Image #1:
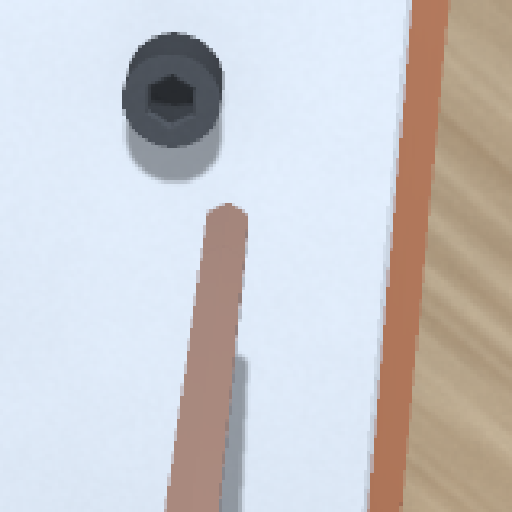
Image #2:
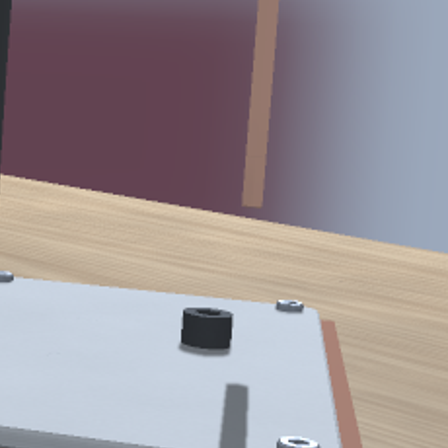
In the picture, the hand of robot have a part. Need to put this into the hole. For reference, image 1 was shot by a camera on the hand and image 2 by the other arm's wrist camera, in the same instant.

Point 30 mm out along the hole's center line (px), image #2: (222, 132)
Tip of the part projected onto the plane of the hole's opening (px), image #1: (238, 133)
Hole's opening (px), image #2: (208, 312)
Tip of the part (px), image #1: (227, 222)
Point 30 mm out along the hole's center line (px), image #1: (141, 251)
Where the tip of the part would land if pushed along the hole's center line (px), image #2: (242, 318)
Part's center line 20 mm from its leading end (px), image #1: (213, 340)
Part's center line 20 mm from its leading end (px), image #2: (262, 83)
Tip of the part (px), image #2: (251, 206)
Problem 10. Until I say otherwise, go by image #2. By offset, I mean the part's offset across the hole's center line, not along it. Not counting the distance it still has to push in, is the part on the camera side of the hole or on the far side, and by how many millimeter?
On the camera side, 2.5 mm.
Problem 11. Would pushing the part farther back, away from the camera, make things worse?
No
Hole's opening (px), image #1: (171, 101)
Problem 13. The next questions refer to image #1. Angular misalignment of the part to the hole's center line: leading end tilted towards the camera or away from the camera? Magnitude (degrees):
0°
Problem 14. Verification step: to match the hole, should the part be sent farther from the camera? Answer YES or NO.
NO
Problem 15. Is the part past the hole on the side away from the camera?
Yes
